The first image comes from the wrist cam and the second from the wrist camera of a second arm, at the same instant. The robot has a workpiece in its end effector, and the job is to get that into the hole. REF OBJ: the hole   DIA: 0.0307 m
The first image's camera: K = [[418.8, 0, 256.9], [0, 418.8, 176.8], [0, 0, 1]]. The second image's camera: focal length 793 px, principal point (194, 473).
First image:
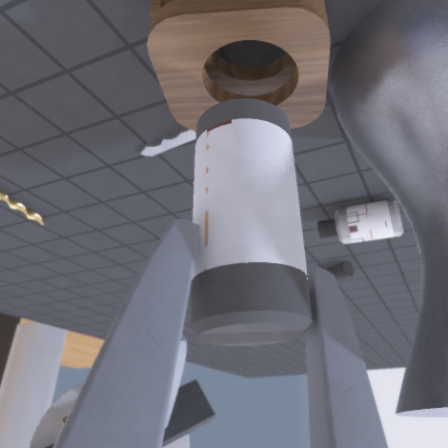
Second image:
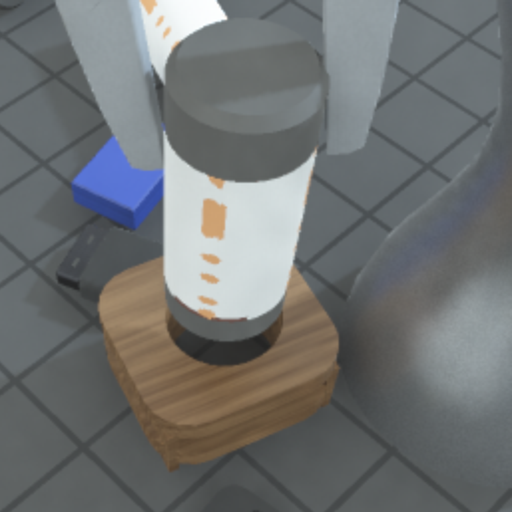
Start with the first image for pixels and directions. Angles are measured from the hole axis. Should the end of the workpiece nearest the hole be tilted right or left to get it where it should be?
right
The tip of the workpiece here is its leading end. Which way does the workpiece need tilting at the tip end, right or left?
Right
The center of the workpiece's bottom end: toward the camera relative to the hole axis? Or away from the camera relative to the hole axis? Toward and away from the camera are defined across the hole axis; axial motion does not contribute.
away
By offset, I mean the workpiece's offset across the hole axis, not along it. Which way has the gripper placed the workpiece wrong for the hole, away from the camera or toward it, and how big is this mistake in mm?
Away from the camera, 4.9 mm.
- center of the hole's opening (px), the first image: (250, 78)
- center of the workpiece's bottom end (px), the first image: (243, 125)
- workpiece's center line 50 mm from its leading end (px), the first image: (249, 284)
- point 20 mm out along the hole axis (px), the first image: (250, 128)
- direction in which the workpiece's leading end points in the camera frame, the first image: [-0.05, -0.85, 0.53]
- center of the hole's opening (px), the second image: (224, 316)
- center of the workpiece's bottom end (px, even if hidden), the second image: (224, 297)
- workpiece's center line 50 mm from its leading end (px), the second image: (242, 123)
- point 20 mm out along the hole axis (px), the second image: (226, 265)
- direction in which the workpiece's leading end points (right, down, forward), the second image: [-0.03, 0.44, 0.90]
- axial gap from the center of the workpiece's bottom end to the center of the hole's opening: 15.0 mm
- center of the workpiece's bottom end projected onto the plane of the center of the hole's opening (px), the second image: (222, 333)
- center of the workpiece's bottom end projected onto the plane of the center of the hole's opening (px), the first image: (243, 89)
